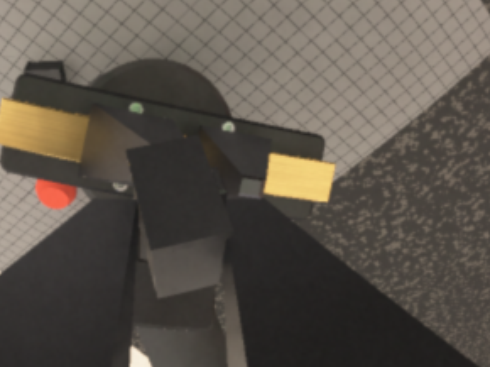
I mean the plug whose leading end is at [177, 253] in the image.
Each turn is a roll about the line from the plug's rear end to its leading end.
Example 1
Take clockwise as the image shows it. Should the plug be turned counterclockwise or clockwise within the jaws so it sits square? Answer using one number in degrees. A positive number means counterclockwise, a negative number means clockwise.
-15
